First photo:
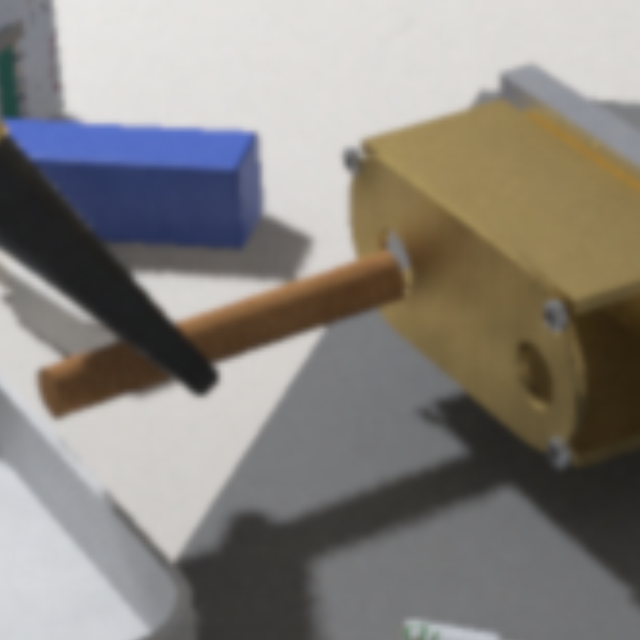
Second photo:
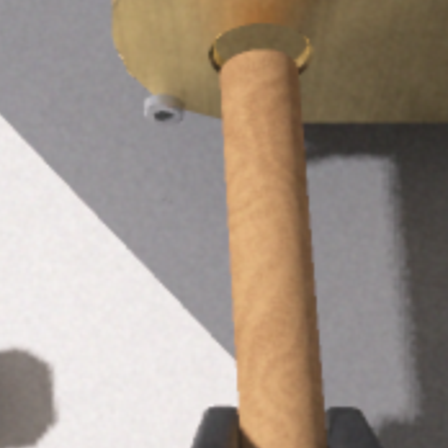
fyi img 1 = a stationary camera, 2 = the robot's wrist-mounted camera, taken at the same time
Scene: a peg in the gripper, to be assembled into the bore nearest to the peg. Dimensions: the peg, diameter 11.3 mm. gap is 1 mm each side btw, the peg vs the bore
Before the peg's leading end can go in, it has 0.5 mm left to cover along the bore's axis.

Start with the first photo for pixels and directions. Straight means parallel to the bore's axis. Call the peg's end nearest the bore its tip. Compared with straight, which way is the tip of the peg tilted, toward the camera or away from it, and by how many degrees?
Away from the camera, 3°

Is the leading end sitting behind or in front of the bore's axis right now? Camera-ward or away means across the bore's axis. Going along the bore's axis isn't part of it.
behind

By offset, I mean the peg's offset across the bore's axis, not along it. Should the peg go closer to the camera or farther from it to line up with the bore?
Closer

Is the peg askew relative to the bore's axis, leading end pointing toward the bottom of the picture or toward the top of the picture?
up

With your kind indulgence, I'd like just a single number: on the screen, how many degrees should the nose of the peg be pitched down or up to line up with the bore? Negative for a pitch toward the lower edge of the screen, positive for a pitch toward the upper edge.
-2°
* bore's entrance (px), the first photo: [393, 261]
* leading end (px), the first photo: [391, 275]
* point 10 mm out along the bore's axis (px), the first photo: [352, 274]
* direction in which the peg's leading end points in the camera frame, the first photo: [0.89, -0.28, 0.36]
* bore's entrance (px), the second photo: [260, 56]
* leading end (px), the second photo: [259, 73]
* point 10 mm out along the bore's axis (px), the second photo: [260, 121]
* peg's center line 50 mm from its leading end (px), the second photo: [281, 415]
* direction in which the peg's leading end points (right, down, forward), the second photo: [-0.05, -0.98, 0.20]
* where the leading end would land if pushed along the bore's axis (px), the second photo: [259, 70]
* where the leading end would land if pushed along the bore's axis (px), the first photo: [393, 275]

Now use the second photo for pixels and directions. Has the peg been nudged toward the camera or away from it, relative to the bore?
Away from it

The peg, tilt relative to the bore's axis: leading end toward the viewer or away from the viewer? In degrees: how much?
0°
